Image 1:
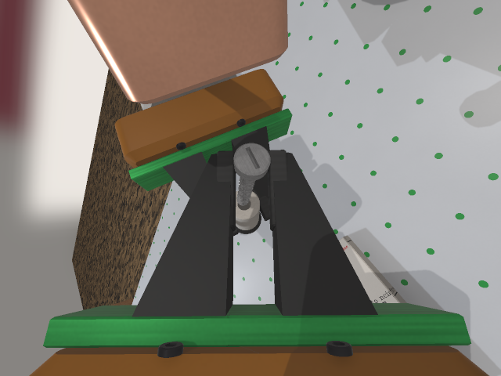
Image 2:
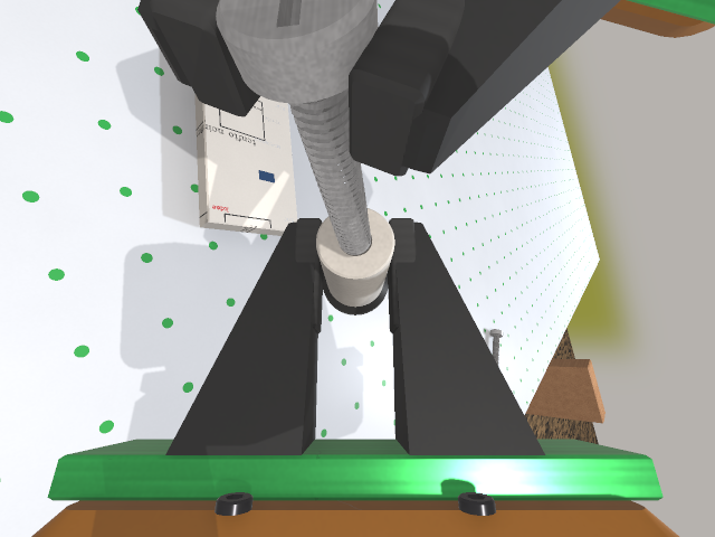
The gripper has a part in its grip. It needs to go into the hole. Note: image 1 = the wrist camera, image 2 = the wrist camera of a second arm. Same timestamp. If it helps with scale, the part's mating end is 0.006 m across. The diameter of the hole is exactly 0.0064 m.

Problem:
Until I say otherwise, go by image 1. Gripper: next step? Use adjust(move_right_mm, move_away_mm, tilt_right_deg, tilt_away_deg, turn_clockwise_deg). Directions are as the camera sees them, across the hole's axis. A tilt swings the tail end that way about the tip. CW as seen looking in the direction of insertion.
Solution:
adjust(0.3, -1.2, -7, 1, 0)
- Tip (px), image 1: (242, 199)
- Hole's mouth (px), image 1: (244, 203)
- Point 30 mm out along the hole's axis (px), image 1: (241, 178)
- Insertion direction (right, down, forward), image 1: [0.02, 0.38, 0.92]
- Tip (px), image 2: (355, 241)
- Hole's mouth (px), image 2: (355, 240)
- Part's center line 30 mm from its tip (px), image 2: (321, 105)
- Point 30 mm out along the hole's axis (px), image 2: (355, 125)
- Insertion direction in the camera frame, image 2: [0.00, 0.33, 0.94]
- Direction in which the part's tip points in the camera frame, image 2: [0.11, 0.37, 0.92]
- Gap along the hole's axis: 2.6 mm
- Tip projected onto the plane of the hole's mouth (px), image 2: (355, 246)
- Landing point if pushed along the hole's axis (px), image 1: (243, 201)
